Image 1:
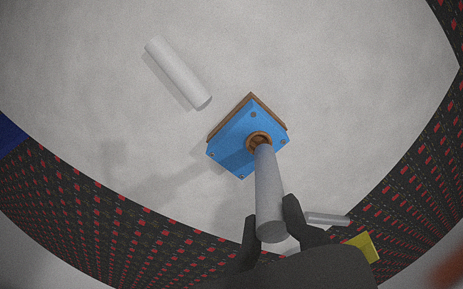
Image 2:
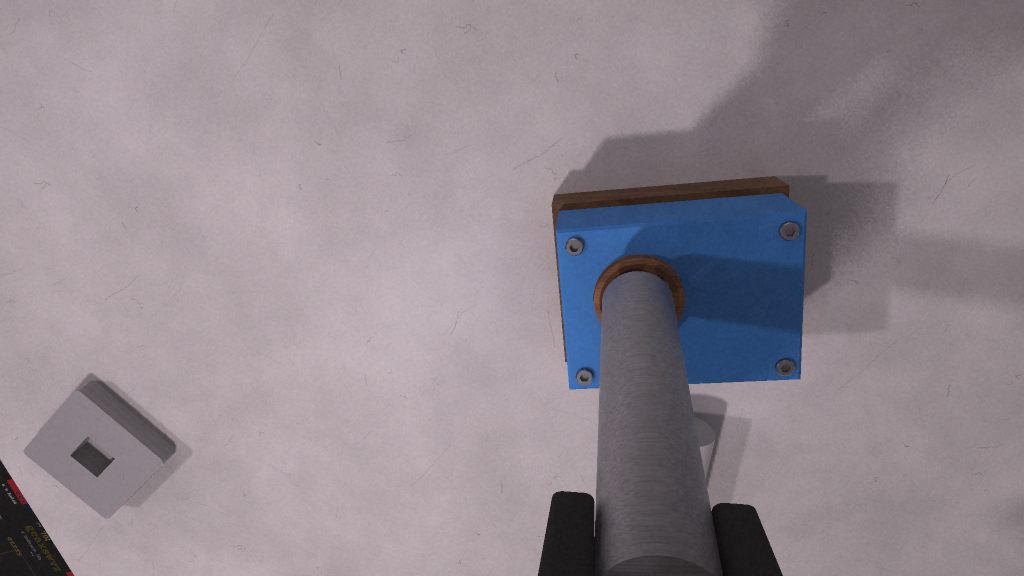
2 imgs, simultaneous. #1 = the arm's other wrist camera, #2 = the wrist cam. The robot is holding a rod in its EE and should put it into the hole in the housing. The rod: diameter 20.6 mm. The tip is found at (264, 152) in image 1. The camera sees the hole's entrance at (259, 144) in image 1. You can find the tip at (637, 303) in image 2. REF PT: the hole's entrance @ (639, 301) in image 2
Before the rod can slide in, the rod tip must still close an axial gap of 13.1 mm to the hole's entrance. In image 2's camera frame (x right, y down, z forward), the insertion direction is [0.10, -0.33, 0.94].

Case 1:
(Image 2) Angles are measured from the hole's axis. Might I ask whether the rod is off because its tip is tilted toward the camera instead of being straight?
Yes

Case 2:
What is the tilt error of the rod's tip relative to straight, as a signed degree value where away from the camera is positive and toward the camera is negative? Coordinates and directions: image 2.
-6°

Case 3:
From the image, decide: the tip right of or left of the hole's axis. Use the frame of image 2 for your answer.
left

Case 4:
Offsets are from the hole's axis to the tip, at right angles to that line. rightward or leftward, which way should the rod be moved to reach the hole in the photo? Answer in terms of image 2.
rightward

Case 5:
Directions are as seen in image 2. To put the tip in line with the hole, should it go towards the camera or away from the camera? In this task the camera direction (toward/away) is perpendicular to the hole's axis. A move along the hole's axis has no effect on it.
away

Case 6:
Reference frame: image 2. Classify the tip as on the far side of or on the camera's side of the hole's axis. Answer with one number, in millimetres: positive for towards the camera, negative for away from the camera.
+4.6

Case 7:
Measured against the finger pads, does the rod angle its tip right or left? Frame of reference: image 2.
right

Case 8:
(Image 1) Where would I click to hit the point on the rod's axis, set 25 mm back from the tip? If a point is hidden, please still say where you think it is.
(266, 165)

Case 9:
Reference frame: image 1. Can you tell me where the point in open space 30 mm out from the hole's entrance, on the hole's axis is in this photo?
(261, 161)

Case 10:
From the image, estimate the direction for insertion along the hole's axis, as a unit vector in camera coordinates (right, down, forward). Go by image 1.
[0.03, -0.50, 0.86]

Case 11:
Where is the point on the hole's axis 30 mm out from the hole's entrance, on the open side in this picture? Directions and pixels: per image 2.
(647, 340)

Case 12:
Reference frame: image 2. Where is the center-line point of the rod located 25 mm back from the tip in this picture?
(640, 347)

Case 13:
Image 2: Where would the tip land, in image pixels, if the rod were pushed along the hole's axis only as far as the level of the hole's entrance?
(634, 288)

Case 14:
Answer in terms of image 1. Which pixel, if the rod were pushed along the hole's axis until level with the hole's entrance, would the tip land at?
(263, 146)

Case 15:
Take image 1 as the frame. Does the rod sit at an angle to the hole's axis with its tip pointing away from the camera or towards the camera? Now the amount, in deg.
7 degrees away

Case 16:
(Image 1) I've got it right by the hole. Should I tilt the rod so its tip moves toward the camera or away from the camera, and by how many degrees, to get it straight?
Tip toward the camera, 7°
